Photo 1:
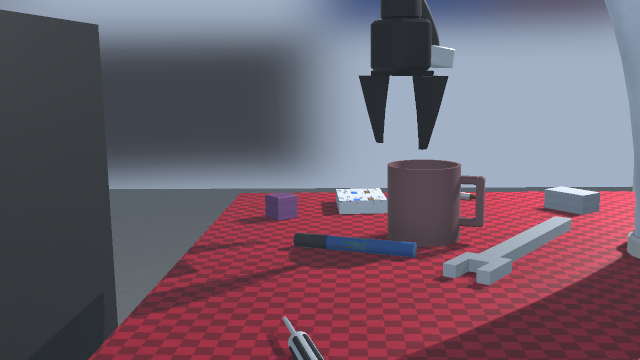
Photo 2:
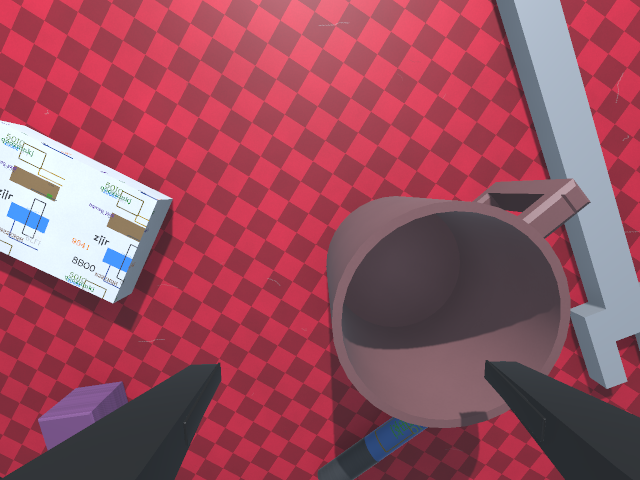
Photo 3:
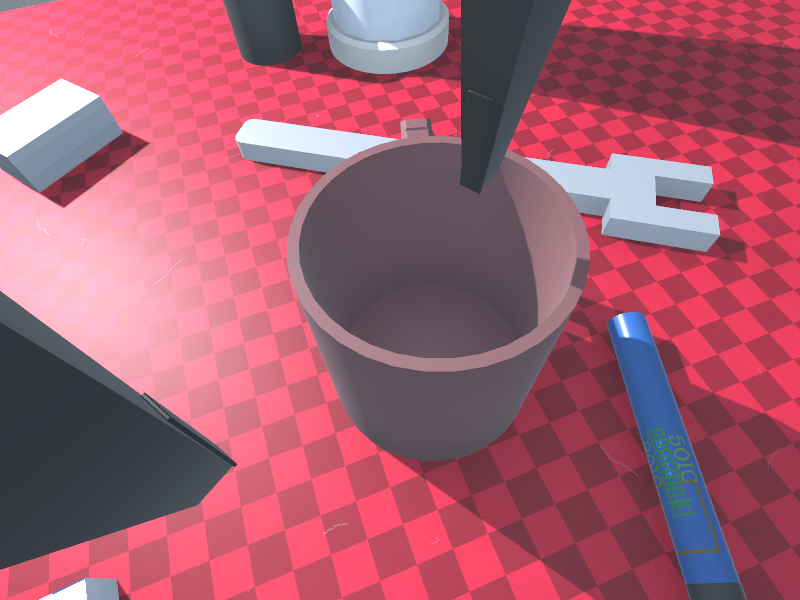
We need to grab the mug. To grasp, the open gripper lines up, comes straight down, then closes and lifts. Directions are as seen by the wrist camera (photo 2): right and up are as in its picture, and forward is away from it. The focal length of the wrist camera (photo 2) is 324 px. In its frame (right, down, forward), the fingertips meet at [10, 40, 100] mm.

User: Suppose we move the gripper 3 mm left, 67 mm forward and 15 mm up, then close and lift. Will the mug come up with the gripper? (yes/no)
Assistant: yes

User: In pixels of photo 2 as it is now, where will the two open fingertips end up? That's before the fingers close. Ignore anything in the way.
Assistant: [255, 289] and [412, 287]

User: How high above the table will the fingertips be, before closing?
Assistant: 39 mm

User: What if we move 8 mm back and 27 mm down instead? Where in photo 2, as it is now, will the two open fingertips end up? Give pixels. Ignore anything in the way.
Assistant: [213, 475] and [497, 472]

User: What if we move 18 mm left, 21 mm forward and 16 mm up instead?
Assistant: [189, 306] and [407, 304]

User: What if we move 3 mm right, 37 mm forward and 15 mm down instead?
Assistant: [256, 370] and [447, 368]

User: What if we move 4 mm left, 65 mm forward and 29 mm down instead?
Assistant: [251, 377] and [411, 376]

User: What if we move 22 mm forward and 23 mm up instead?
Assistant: [239, 284] and [454, 282]

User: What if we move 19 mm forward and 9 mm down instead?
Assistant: [236, 374] and [458, 372]

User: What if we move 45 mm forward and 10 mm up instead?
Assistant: [251, 308] and [433, 306]
